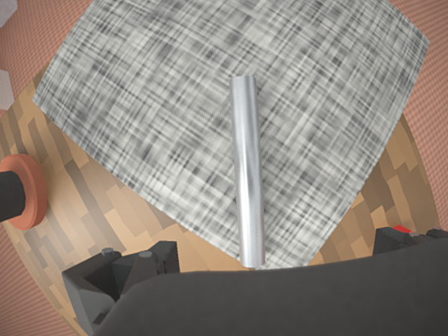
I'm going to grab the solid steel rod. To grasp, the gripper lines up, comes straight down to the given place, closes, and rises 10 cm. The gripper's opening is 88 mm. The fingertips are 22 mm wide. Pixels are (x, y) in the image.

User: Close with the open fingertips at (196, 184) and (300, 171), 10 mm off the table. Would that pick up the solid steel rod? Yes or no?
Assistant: Yes
